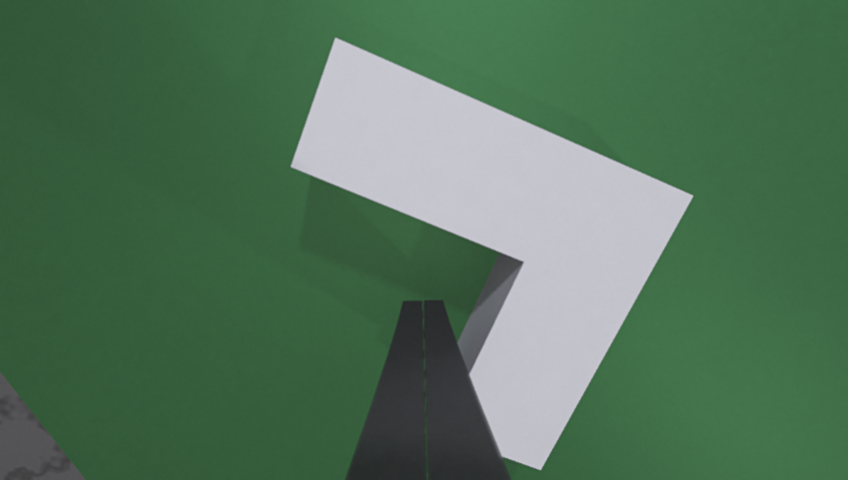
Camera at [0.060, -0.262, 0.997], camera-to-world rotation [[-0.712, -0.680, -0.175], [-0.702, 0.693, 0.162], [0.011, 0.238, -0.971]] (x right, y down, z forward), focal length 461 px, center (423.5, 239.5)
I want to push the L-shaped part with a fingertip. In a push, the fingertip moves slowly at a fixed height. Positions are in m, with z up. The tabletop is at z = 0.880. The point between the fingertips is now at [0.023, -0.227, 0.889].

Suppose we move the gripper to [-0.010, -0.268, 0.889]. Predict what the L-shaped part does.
It slides, and turns counterclockwise by about 45° (seen from above).

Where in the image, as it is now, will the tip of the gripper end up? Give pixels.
[631, 311]

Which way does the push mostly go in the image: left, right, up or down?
right

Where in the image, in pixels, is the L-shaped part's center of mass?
[501, 244]
